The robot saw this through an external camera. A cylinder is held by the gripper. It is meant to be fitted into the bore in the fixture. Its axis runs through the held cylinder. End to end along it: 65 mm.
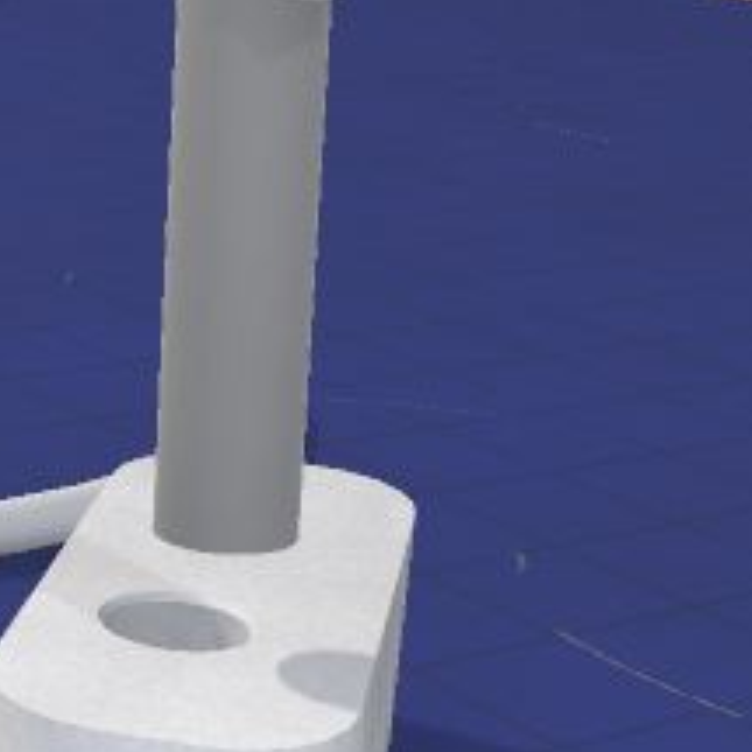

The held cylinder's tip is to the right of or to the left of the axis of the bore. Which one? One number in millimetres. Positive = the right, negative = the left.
3.3
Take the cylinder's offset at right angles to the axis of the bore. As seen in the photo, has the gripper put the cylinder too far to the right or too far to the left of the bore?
It has put it too far to the right.
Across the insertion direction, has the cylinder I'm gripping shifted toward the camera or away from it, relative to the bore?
It has shifted toward the camera.
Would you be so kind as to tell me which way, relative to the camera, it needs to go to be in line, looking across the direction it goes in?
Away from the camera
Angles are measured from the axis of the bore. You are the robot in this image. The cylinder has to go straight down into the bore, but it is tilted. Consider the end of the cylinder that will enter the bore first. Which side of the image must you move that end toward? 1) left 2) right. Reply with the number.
1
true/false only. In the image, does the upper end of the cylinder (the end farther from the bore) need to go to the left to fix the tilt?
false
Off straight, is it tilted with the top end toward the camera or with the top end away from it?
Top away
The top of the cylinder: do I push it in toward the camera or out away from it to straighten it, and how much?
In toward the camera, 2 degrees
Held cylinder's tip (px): (225, 533)
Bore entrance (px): (178, 620)
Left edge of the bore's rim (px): (105, 613)
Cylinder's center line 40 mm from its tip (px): (251, 52)
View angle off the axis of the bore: 69°
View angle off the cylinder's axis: 73°
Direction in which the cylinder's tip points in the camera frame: [-0.02, 0.97, 0.24]
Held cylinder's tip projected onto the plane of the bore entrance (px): (215, 640)
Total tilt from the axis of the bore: 3°
